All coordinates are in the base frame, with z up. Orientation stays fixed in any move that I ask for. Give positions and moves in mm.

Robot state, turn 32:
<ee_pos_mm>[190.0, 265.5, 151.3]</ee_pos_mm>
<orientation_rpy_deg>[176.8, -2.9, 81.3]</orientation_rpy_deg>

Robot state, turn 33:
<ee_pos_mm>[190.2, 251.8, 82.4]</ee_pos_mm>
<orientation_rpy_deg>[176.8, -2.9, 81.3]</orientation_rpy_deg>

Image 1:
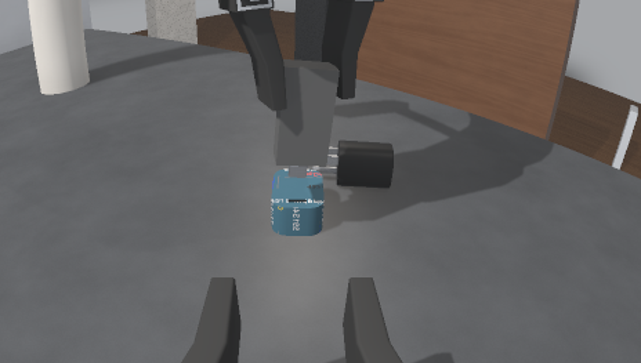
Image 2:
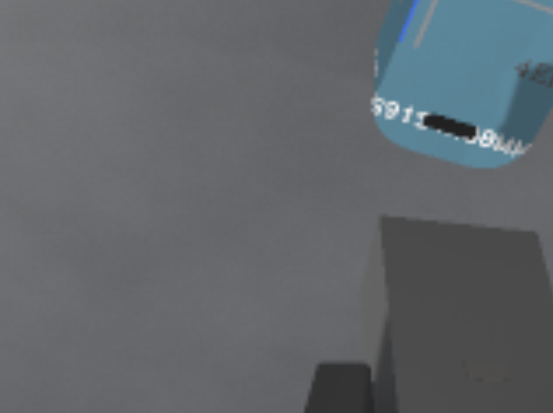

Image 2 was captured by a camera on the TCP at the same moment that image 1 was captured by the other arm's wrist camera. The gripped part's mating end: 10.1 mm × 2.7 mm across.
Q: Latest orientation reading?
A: [176.8, -2.9, 81.3]
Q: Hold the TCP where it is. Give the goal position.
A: [190.2, 251.8, 82.4]
